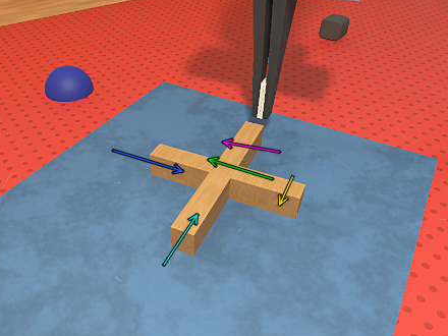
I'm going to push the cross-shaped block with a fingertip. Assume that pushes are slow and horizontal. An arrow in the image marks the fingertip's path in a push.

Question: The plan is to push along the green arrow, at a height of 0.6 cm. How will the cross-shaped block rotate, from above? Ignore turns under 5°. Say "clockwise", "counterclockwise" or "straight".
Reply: counterclockwise
